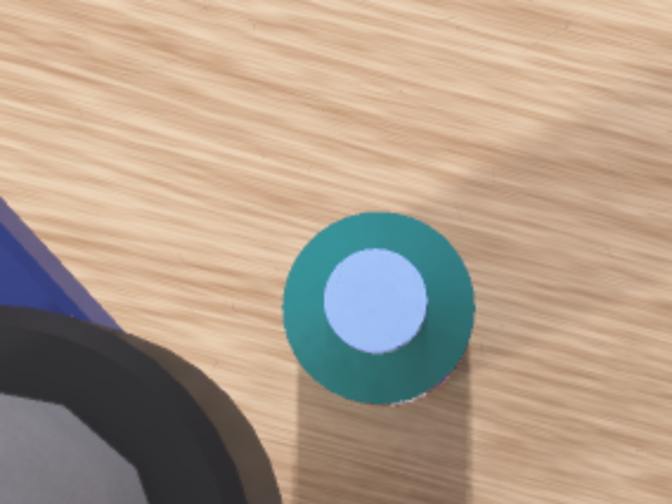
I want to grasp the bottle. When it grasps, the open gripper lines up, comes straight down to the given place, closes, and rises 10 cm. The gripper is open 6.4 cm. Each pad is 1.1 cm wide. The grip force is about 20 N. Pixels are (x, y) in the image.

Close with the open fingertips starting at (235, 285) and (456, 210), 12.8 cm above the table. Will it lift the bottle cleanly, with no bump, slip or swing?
No
